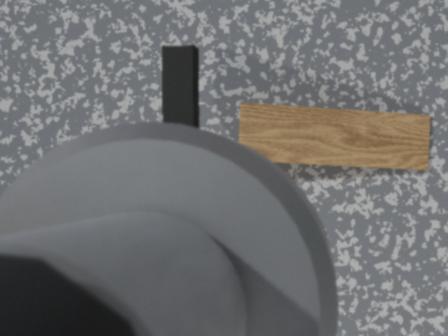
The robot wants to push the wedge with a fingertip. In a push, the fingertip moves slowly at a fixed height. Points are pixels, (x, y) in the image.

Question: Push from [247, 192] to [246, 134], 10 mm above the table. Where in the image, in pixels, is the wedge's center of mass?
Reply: [312, 136]

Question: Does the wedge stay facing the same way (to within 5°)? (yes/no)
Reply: no
